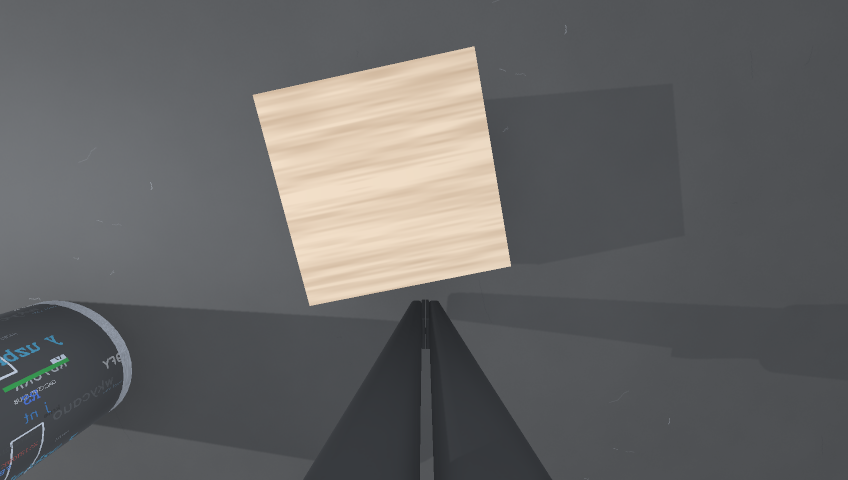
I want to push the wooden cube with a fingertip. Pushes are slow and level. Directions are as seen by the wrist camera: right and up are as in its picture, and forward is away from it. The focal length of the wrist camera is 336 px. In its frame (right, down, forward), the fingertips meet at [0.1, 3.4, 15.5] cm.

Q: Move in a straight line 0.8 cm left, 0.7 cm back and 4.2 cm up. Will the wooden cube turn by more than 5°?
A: No.

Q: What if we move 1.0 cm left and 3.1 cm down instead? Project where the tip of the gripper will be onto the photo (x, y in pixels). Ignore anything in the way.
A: [403, 381]

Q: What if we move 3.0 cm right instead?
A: [490, 312]
